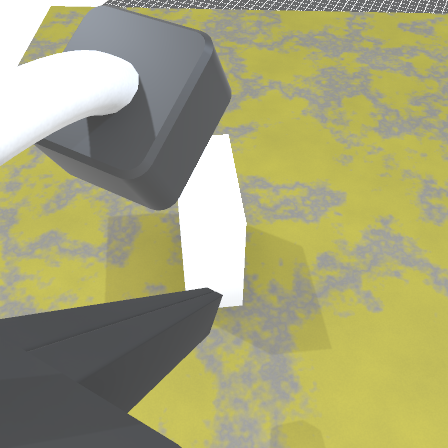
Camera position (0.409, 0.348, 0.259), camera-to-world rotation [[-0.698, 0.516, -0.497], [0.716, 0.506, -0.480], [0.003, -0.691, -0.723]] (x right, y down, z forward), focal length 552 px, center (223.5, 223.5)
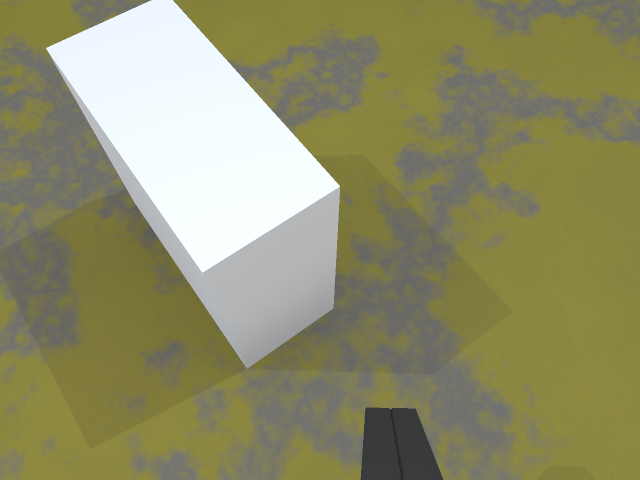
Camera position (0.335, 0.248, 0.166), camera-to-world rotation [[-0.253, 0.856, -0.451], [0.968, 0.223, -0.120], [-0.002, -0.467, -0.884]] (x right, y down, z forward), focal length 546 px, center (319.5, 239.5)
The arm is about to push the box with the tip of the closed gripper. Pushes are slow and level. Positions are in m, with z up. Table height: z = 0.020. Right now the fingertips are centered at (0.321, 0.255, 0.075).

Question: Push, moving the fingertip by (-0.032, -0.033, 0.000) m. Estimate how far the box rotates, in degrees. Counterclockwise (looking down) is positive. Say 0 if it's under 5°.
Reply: 0

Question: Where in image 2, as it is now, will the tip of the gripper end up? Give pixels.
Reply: (247, 227)

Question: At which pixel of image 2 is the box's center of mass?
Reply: (210, 196)
